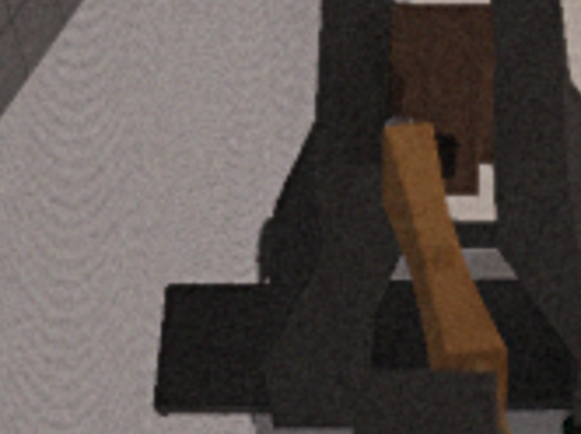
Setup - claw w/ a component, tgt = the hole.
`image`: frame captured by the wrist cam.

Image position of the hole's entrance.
(441, 157)
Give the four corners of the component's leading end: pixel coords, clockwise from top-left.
(385, 117), (413, 115), (413, 157), (385, 159)
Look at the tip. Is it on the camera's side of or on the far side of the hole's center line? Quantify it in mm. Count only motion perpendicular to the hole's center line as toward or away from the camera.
Camera's side, 2 mm
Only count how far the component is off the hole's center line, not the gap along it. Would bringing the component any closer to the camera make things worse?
Yes
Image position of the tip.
(399, 137)
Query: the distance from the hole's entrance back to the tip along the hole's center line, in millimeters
0 mm
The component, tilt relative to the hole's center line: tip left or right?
Left
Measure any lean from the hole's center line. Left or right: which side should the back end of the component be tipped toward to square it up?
Left
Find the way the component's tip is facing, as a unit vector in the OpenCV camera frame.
[-0.18, -0.43, 0.89]
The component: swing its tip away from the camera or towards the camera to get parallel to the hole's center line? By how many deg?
Towards, 1.7°
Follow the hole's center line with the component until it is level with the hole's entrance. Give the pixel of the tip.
(399, 135)
